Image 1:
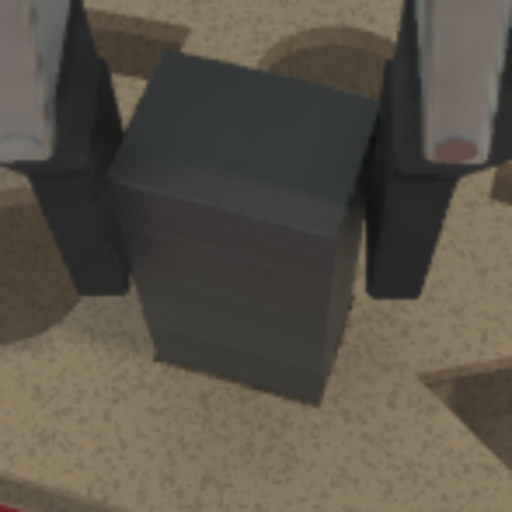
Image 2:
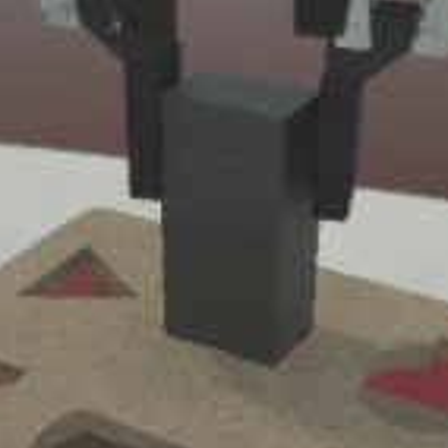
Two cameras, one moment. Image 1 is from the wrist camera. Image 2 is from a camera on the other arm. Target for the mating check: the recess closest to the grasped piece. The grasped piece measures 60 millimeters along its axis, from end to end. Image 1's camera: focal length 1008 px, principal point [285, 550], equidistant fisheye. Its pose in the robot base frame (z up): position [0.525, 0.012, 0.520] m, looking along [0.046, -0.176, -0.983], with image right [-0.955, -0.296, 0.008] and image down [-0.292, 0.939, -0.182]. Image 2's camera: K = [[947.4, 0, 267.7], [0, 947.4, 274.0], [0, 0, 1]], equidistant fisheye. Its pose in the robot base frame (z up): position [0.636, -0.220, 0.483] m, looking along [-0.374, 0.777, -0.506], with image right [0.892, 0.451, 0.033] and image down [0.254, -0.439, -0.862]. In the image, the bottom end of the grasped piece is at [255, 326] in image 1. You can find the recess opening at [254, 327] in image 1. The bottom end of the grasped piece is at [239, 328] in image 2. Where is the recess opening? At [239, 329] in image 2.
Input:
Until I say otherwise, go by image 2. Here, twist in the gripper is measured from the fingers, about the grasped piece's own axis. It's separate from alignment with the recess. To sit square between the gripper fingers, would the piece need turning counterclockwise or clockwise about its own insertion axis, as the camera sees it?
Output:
Counterclockwise
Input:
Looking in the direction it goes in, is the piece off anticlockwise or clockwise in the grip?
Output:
clockwise
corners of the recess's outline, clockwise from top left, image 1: [194, 252], [355, 296], [319, 409], [152, 361]
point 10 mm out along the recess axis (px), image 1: [253, 304]
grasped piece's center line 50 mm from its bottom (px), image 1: [247, 176]
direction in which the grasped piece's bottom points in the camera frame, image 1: [-0.01, 0.18, 0.98]
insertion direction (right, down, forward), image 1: [-0.01, 0.18, 0.98]
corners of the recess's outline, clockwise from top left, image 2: [161, 334], [208, 291], [316, 324], [275, 371]
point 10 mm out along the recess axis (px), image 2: [240, 293]
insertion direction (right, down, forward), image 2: [-0.03, 0.86, 0.51]
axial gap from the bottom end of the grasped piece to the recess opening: 0.3 mm
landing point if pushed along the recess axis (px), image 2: [239, 329]
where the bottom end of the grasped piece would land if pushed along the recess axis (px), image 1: [255, 327]
